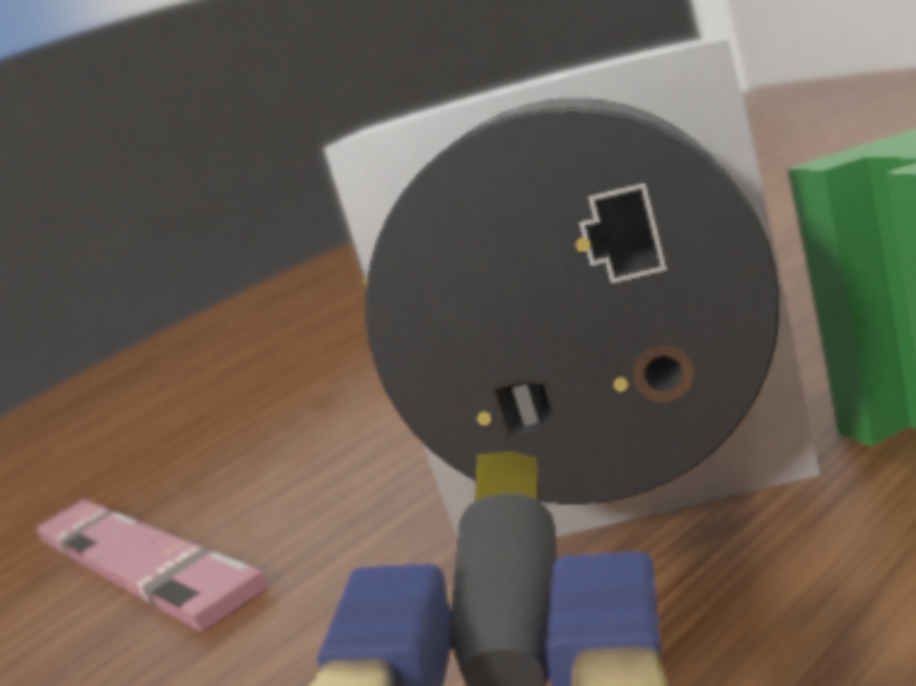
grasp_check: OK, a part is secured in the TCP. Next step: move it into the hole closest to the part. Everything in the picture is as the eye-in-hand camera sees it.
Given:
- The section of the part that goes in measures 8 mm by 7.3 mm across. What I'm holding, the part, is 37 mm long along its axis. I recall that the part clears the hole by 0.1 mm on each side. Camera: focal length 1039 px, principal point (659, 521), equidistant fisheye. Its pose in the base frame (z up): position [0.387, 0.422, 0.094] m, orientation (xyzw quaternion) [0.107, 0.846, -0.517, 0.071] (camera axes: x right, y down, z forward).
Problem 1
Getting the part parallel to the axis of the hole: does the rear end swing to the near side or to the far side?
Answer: near side
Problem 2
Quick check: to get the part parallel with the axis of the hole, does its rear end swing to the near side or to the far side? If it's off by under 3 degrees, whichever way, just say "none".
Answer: near side
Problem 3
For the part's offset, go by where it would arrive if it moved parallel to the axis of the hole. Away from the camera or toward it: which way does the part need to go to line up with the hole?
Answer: away
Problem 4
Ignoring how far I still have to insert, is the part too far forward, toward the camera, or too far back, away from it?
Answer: It's too far forward.
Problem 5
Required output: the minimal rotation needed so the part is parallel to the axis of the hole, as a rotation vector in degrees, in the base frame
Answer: [9, -1, -1]
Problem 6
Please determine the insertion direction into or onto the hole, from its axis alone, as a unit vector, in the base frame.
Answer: [-0.06, -1.00, 0.00]
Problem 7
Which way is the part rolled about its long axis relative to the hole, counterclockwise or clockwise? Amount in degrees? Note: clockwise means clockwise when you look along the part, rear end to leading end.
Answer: clockwise, 11.1 degrees
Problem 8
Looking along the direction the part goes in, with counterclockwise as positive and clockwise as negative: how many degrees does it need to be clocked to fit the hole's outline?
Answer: 11.1°
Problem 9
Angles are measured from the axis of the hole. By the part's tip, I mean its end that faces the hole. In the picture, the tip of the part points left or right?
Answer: left
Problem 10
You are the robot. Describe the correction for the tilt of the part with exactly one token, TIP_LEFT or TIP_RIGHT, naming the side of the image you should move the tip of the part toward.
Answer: TIP_RIGHT
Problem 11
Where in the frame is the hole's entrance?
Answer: (525, 407)
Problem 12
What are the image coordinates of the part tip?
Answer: (510, 477)
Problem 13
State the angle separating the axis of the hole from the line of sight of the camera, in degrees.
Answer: 21.3 degrees
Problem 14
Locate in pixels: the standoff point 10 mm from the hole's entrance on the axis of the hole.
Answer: (520, 432)
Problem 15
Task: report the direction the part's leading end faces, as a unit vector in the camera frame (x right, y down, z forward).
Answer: [-0.10, -0.59, 0.80]
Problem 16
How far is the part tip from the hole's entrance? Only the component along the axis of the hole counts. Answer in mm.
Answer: 27.6 mm
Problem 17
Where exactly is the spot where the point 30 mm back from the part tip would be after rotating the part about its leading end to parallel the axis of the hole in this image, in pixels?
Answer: (486, 599)
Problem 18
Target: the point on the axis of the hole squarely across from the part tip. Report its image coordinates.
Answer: (510, 483)
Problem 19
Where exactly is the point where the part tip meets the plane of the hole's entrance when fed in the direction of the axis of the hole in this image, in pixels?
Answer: (525, 401)
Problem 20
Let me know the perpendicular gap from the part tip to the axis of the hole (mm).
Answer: 0.9 mm
